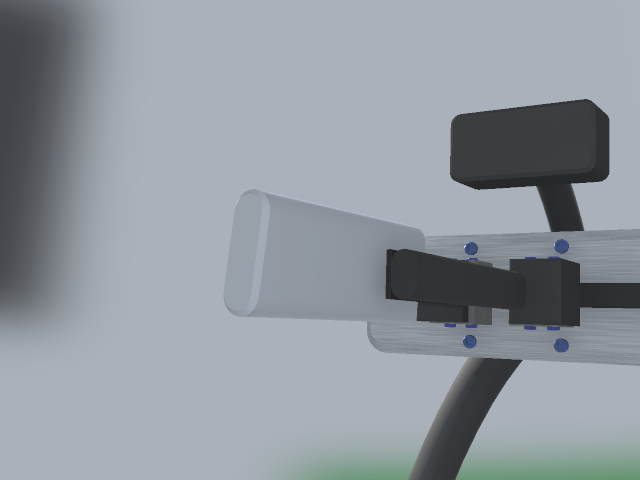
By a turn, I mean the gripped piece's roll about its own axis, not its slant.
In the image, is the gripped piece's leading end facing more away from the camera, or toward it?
toward
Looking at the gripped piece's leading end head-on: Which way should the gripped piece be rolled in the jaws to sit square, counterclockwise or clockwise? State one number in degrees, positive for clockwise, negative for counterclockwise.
-7
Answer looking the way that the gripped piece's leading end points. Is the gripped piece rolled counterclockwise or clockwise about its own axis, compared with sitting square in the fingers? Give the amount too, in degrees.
7° counterclockwise
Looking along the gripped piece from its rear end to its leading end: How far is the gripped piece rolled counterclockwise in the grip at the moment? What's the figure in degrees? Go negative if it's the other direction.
7
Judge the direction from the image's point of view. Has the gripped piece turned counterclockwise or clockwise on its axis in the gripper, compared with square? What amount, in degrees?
7° clockwise
